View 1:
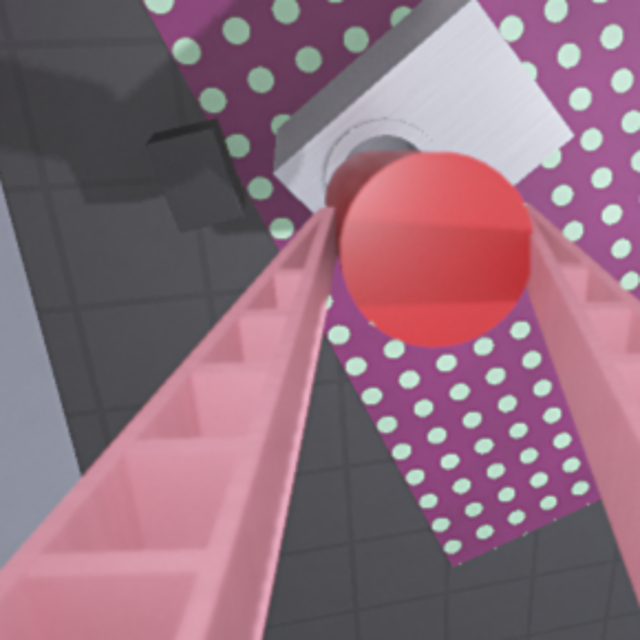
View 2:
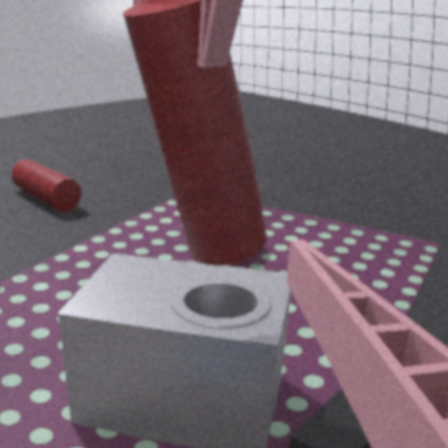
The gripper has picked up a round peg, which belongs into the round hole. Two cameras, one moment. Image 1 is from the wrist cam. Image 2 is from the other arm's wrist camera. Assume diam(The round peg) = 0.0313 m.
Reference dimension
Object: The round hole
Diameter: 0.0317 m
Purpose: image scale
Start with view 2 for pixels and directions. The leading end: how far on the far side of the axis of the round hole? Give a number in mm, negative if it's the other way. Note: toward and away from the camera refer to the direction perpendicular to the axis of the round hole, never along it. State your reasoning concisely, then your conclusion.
View 2: leading end at (227, 241), round hole at (220, 300)
View 1: leading end at (375, 200), round hole at (384, 177)
Let g be the gap along the axis, d the offset away from view 2's camera, and s the offset to the right in view 2
s ≈ 1.9 mm
In view 2 it looks 22.8 mm out along the axis: 0.88 g + 0.48 d = 22.8
In view 1 it looks 5.4 mm out along the axis: 0.36 g + 0.82 d + 0.45 s = 5.4
Solving: g = 30.1 mm, d = -7.7 mm
Answer: -7.7

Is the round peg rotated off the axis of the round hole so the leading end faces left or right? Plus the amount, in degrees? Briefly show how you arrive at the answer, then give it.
Leading end at (227, 241)
50 mm back along its center line: (200, 124)
If it were straight, that would be at (230, 114)
The difference has a component of 29.7 px left
At about 2.81 px/mm, that's 29.7 / 2.81 = 10.6 mm
Its rear end leans asin(10.6 / 50) = 12° that way, so its leading end points right
Answer: 12° right

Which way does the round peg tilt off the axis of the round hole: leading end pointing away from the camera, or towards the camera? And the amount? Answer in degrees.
11° away

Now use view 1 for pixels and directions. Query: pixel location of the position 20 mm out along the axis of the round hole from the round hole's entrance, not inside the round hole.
(393, 197)

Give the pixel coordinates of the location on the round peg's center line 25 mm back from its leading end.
(385, 208)

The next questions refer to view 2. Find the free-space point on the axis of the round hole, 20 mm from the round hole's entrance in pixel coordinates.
(222, 257)

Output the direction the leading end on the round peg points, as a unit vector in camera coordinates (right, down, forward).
[0.26, 0.82, 0.51]

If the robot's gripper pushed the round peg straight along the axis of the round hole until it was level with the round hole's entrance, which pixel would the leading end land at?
(224, 308)

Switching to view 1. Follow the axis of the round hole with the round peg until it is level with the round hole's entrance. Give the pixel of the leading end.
(365, 169)
